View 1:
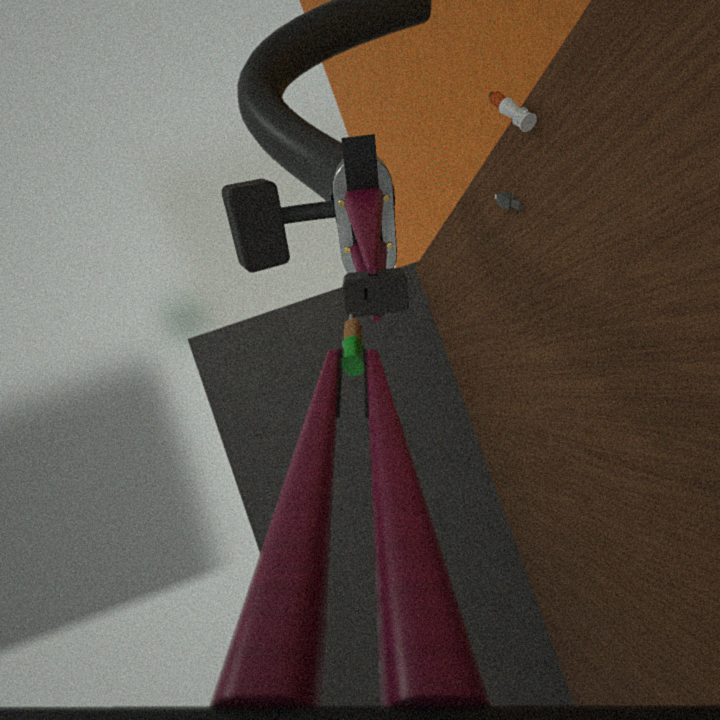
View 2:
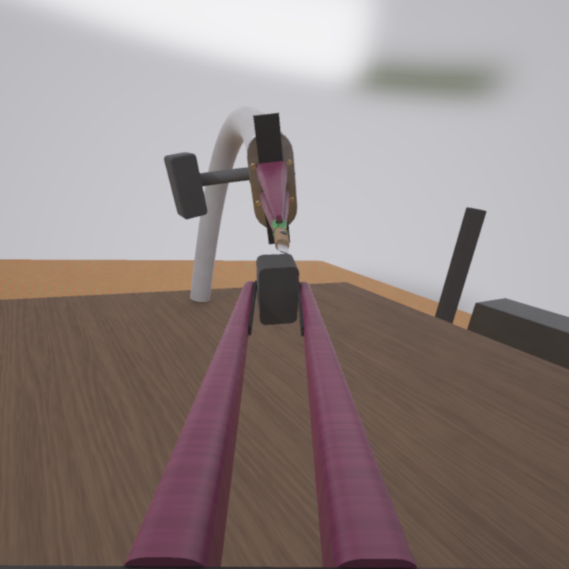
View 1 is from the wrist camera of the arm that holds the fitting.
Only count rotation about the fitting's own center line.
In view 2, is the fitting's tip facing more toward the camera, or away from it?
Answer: toward

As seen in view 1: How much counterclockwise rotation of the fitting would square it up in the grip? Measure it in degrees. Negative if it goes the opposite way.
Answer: -25

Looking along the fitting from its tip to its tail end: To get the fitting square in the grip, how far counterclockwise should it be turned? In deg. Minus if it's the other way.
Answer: 25

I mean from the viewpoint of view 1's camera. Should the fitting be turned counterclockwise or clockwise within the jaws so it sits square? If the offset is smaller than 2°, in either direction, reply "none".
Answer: clockwise
